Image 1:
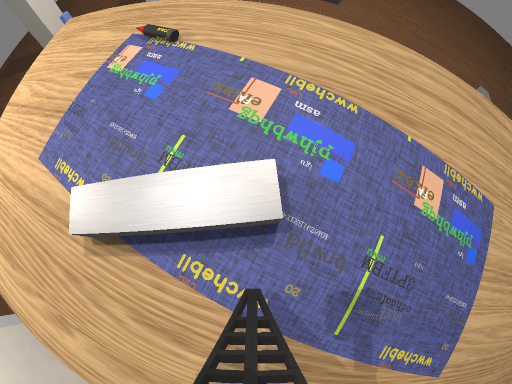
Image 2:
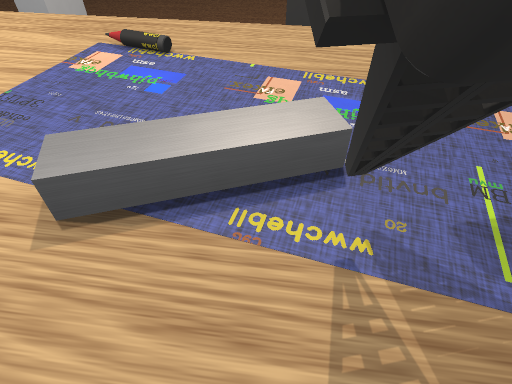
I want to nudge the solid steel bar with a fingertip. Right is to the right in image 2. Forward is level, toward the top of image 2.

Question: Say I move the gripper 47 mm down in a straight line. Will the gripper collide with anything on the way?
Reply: Yes.
